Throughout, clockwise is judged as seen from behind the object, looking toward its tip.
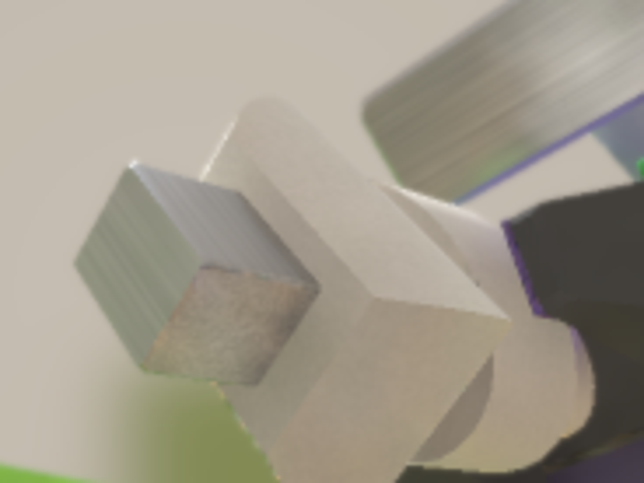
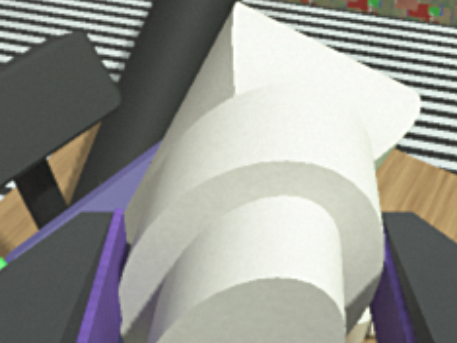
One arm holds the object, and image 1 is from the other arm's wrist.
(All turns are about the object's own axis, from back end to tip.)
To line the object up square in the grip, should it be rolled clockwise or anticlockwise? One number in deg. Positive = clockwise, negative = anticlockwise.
-27
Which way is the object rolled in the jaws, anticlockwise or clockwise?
Clockwise
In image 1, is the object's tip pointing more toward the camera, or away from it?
Toward
